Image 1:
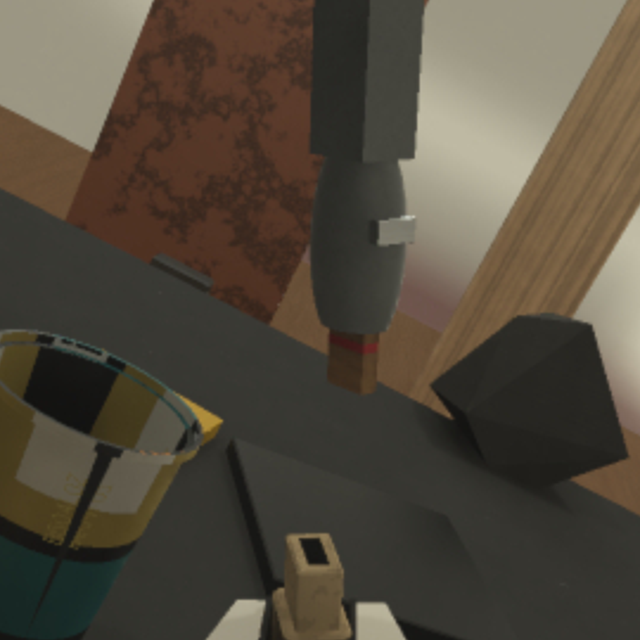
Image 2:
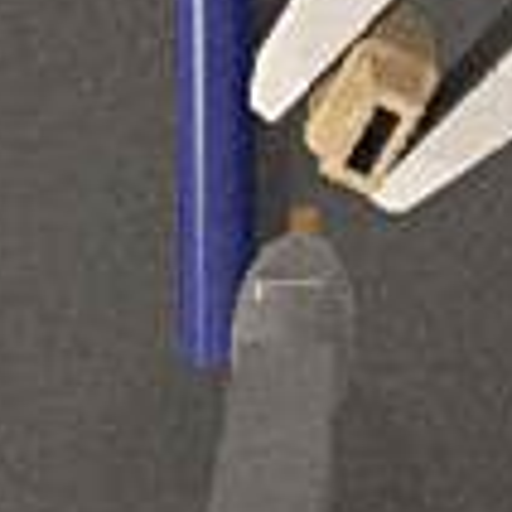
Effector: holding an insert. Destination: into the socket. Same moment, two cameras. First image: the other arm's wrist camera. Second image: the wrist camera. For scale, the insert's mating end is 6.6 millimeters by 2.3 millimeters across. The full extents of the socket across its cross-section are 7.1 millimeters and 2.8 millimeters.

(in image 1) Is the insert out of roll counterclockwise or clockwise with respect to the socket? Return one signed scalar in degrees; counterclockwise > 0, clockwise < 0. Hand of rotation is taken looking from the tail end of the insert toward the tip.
27
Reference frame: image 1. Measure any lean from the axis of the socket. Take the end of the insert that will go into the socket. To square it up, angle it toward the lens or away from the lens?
Away from the lens
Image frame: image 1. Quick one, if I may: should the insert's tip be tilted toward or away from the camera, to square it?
Away
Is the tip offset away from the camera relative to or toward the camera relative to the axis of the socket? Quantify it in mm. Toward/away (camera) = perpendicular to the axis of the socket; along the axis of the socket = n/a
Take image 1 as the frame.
away, 5.3 mm
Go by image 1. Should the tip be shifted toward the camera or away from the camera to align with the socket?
toward
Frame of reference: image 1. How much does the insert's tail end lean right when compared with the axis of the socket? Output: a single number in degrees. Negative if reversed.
-1
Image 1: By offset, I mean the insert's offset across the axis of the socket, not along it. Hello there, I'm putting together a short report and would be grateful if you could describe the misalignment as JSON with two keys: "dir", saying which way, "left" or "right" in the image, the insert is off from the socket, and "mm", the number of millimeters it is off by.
{"dir": "right", "mm": 3.5}
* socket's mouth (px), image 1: (314, 551)
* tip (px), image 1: (351, 387)
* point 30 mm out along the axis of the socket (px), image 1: (325, 322)
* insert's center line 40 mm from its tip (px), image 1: (367, 33)
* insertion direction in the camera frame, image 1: [-0.03, 0.88, 0.47]
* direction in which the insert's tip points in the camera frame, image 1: [-0.02, 0.92, 0.39]
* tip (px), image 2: (305, 240)
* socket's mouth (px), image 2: (372, 141)
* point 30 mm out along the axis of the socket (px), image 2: (377, 264)
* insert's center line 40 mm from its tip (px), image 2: (274, 484)
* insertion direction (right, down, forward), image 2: [0.07, -0.46, 0.89]
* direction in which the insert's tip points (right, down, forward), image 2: [0.11, -0.53, 0.84]
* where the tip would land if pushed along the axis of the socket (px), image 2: (308, 159)
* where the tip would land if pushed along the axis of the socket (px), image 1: (342, 532)
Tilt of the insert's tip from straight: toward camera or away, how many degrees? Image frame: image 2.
Toward, 4°
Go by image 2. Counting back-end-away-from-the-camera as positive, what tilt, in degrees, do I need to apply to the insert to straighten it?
-4 degrees
